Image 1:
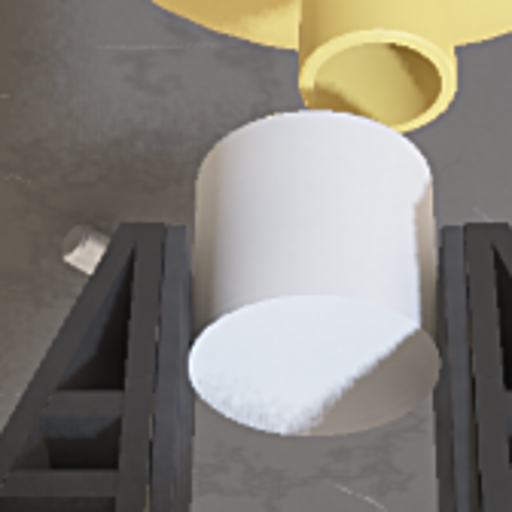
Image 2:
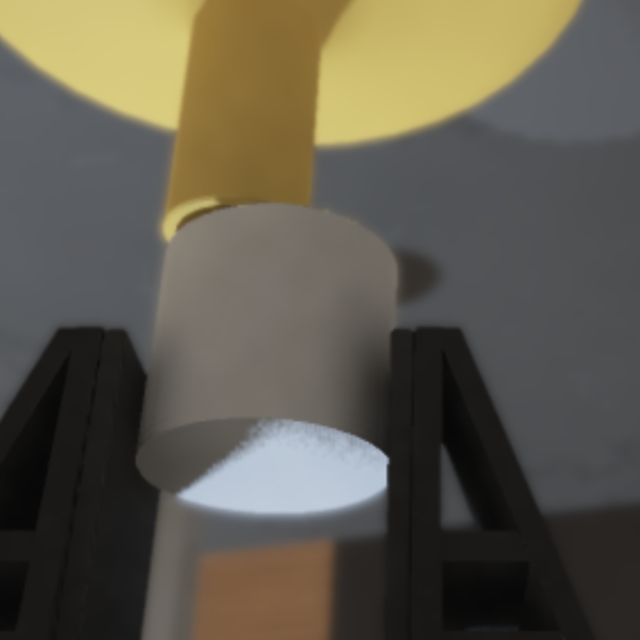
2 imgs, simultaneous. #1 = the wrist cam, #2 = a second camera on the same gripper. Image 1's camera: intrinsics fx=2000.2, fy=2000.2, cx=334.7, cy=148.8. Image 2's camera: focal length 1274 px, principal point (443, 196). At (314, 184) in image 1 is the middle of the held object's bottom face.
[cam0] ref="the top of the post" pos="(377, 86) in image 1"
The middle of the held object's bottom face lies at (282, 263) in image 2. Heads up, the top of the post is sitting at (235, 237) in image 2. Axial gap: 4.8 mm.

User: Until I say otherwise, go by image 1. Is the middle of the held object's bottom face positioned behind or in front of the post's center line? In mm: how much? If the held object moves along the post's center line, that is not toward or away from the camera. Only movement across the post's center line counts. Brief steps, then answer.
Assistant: Image 1: leading end at (314, 184), post at (377, 86)
Image 2: leading end at (282, 263), post at (235, 237)
Let g be the gap along the axis, d the offset away from image 1's camera, and s the offset to the right in image 1
s ≈ -4.2 mm
In image 1 it looks 6.4 mm out along the axis: 0.74 g + 0.67 d + 0.01 s = 6.4
In image 2 it looks 1.5 mm out along the axis: 0.85 g - 0.51 d + 0.11 s = 1.5
Solving: g = 4.9 mm, d = 4.2 mm
=> Behind, 4.2 mm
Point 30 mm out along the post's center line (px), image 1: (387, 483)
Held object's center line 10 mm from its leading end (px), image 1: (314, 308)
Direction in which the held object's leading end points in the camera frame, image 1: [-0.01, -0.77, 0.64]
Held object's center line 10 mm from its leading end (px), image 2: (271, 401)
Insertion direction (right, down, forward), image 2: [0.00, -0.83, 0.56]
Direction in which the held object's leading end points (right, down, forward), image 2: [0.00, -0.83, 0.56]
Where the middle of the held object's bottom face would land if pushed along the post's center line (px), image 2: (287, 203)
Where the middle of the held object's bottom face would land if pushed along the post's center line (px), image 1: (314, 129)

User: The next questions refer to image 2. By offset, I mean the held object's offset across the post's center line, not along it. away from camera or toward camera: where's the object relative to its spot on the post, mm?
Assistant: toward camera, 5.0 mm

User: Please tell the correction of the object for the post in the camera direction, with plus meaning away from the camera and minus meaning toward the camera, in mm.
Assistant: +5.0 mm

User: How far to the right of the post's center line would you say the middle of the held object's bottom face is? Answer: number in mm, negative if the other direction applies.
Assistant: 3.4
